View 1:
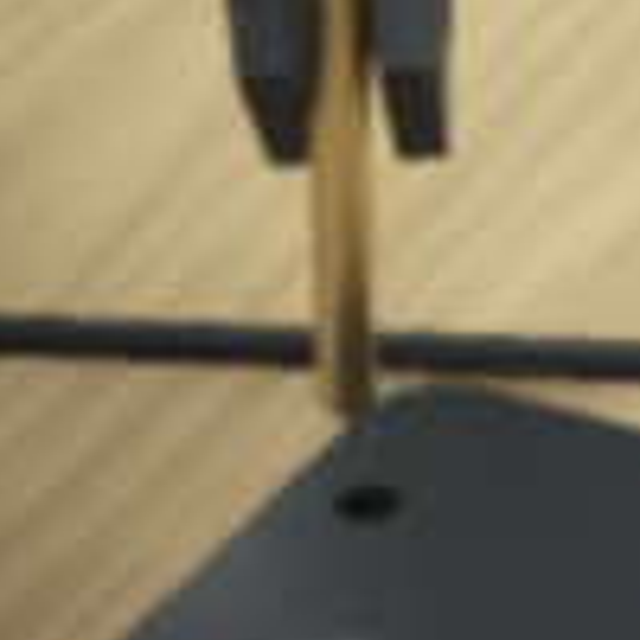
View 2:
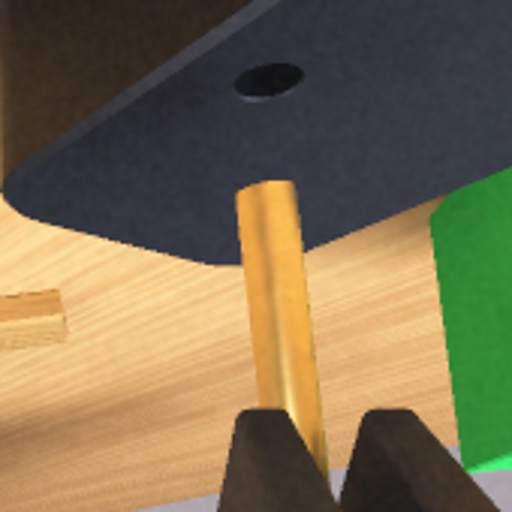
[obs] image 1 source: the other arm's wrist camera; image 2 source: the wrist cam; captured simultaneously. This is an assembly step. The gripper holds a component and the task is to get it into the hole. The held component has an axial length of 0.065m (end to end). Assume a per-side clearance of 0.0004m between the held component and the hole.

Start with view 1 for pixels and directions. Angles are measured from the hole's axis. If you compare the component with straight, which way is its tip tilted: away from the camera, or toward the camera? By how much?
Away from the camera, 5 degrees

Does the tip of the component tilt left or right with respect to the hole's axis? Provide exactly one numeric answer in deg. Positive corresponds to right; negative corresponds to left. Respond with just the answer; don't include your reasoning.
-5

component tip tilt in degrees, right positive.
-5

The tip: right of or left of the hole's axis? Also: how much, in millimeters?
Left, 1 mm

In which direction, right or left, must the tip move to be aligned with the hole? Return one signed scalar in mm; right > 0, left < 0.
1
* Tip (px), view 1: (347, 403)
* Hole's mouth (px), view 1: (367, 502)
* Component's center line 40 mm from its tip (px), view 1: (337, 11)
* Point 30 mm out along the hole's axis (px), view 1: (334, 222)
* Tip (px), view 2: (265, 191)
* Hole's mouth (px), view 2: (267, 82)
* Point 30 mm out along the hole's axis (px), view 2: (283, 380)
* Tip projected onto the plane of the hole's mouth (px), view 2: (259, 83)
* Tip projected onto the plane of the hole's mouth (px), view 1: (359, 502)
